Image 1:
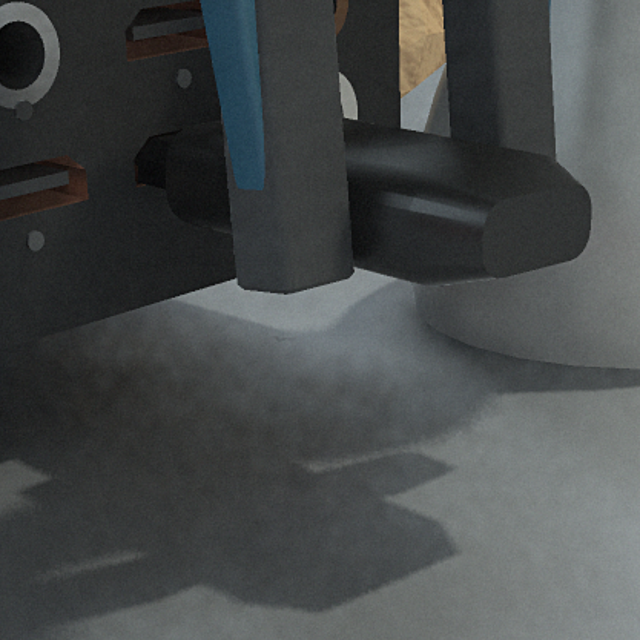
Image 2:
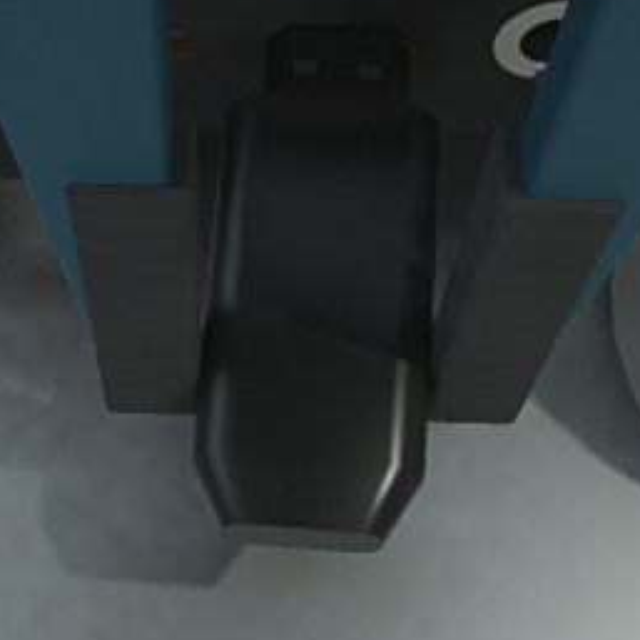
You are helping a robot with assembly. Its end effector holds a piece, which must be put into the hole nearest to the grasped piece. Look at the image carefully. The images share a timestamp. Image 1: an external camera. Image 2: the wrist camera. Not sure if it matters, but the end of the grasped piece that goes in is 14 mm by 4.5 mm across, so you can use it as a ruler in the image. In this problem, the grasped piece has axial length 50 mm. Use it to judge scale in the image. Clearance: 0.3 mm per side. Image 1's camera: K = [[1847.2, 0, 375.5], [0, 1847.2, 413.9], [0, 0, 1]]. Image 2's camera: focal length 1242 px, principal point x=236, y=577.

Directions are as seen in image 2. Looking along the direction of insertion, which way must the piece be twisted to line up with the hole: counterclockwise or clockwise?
counterclockwise
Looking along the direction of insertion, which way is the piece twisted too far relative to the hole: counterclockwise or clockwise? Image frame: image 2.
clockwise
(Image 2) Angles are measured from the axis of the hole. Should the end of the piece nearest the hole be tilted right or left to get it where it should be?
left
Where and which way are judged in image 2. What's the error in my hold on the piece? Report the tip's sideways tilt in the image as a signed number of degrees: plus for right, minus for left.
3°
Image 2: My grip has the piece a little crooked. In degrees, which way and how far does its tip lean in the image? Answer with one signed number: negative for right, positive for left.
-3°
